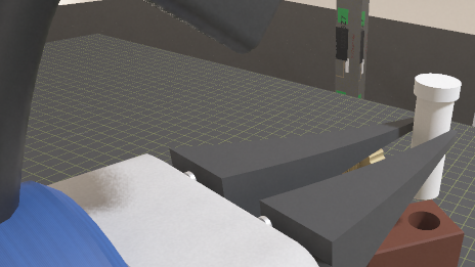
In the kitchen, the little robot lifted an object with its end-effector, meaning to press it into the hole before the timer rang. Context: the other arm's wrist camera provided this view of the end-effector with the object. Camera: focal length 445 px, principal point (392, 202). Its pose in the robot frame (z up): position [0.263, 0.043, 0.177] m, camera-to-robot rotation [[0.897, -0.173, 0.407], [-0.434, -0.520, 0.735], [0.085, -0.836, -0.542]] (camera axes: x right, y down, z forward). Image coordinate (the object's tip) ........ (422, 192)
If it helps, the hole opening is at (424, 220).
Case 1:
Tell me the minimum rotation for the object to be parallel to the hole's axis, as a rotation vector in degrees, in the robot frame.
[0, 0, 0]

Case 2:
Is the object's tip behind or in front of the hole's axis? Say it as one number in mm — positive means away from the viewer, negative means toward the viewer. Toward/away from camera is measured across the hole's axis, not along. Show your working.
Lower end at (422, 192), hole at (424, 220)
Gap along the axis ≈ 21.3 mm
Pushed straight in, it lands at (417, 225)
Its miss has a component of 5.7 px toward the viewer
Scale that way ≈ 1.03 px/mm
Offset = 5.7 / 1.03 = 5.5 mm
Answer: -5.5

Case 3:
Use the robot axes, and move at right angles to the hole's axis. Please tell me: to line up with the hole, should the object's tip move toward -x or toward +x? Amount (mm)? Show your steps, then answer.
Move to the right ≈ 3.2 mm, along [0.83, -0.56, 0.00]
Move away from the viewer ≈ 5.5 mm, along [0.56, 0.83, 0.00]
x: 3.2 × 0.83 + 5.5 × 0.56 = 5.7 mm
Answer: +x, 5.7 mm

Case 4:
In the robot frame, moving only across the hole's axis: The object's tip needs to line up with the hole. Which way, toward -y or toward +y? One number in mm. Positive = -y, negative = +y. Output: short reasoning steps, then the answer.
Move to the right ≈ 3.2 mm, along [0.83, -0.56, 0.00]
Move away from the viewer ≈ 5.5 mm, along [0.56, 0.83, 0.00]
y: 3.2 × -0.56 + 5.5 × 0.83 = 2.8 mm
Answer: -2.8

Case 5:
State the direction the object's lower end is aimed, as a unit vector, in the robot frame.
[0.00, 0.00, -1.00]

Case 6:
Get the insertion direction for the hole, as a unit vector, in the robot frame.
[0.00, 0.00, -1.00]

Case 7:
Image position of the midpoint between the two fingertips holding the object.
(436, 127)

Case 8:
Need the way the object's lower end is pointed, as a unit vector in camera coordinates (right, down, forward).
[-0.08, 0.84, 0.54]

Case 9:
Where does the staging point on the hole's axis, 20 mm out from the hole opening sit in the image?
(428, 190)

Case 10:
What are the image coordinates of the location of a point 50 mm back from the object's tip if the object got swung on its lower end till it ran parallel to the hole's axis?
(435, 100)
